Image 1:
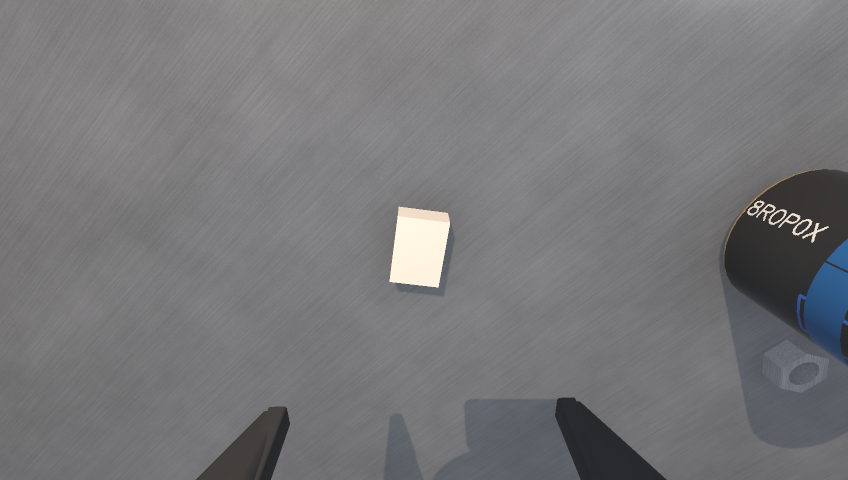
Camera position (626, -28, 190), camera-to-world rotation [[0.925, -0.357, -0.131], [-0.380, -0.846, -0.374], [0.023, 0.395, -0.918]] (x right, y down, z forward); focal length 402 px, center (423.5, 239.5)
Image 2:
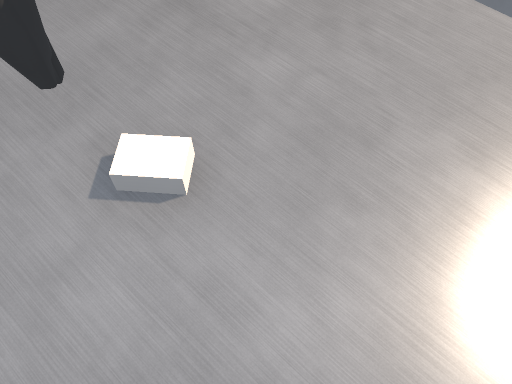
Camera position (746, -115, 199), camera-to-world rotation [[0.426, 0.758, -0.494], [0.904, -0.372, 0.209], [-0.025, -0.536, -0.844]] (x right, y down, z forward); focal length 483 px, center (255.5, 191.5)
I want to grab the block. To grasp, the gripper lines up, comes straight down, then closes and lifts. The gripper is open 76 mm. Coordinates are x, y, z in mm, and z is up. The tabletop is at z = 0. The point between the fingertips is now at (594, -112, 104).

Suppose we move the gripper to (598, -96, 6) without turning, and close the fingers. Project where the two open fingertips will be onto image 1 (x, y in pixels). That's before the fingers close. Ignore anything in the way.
(337, 231) and (490, 227)

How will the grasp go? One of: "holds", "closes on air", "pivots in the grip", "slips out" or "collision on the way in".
holds

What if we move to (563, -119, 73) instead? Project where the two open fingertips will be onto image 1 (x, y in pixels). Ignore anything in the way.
(251, 384) and (455, 378)

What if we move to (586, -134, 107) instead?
(299, 479) and (551, 470)

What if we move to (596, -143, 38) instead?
(367, 344) and (530, 339)

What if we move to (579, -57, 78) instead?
(178, 232) and (433, 225)

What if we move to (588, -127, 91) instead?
(308, 417) and (537, 409)

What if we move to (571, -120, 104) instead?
(235, 454) and (490, 446)

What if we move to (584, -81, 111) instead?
(181, 362) and (494, 353)
